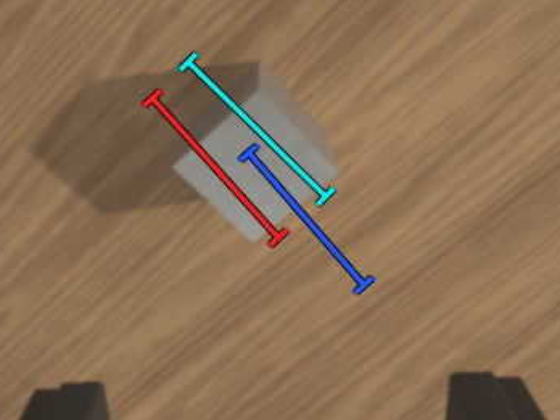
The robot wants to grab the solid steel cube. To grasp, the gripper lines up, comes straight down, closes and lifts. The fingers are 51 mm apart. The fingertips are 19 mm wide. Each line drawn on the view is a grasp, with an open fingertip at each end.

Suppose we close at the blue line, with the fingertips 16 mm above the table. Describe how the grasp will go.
A finger hits the solid steel cube on the way in.
